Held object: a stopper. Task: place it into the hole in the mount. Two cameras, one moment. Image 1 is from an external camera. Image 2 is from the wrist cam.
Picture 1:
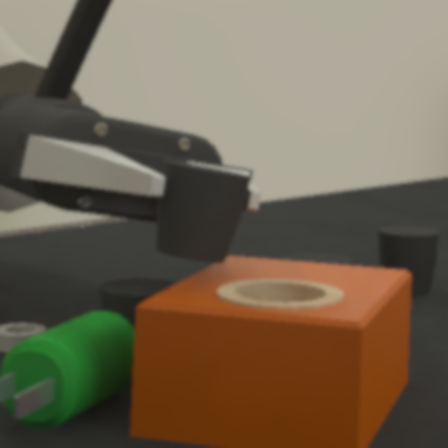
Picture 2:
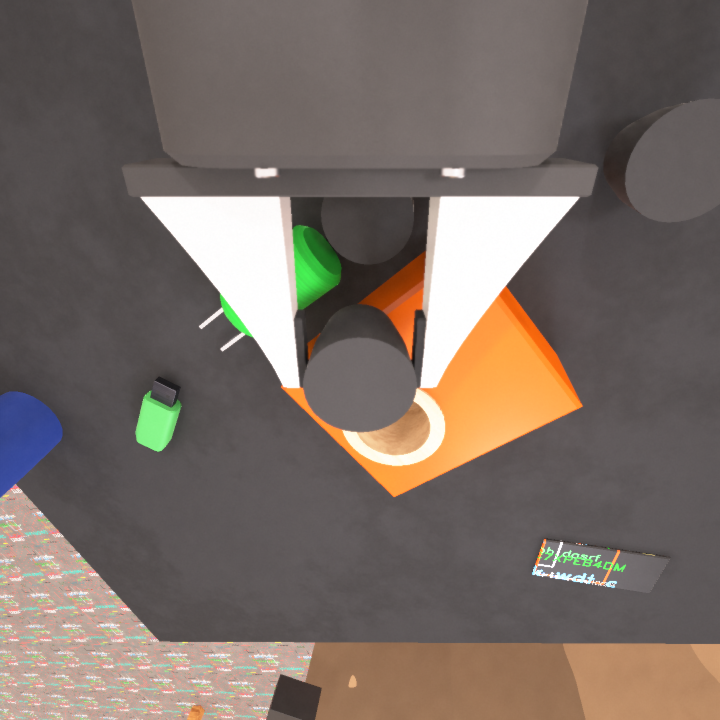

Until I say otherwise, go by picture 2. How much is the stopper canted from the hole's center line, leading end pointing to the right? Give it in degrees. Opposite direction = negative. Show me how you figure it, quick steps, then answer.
Leading end at (360, 337)
20 mm back along its center line: (360, 370)
If it were straight, that would be at (347, 369)
The difference has a component of 12.3 px to the right
At about 3.63 px/mm, that's 12.3 / 3.63 = 3.4 mm
Its tail end leans asin(3.4 / 20) = 10° that way, so its leading end points to the left
=> -10
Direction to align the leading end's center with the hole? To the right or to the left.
right
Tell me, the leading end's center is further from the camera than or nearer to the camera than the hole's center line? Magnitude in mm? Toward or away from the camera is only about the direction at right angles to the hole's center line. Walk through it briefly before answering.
Picture 2: leading end at (360, 337), hole at (391, 426)
Picture 1: leading end at (190, 255), hole at (280, 291)
Let g be the gap along the axis, d the offset away from picture 2's camera, and s the offset to the right in picture 2
s ≈ -17.8 mm
In picture 2 it looks -25.6 mm out along the axis: 0.62 g + 0.78 d + 0.07 s = -25.6
In picture 1 it looks 10.6 mm out along the axis: 0.98 g - 0.19 d + 0.08 s = 10.6
Solving: g = 5.4 mm, d = -35.5 mm
=> nearer, 35.5 mm
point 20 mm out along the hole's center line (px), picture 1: (283, 225)
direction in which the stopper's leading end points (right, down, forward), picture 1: [-0.18, 0.98, -0.12]
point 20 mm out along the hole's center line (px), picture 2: (385, 464)
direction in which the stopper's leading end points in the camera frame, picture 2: [0.00, -0.50, 0.86]
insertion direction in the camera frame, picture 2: [0.17, -0.48, 0.86]
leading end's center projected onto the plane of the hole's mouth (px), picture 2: (362, 330)
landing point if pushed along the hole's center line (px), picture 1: (189, 272)
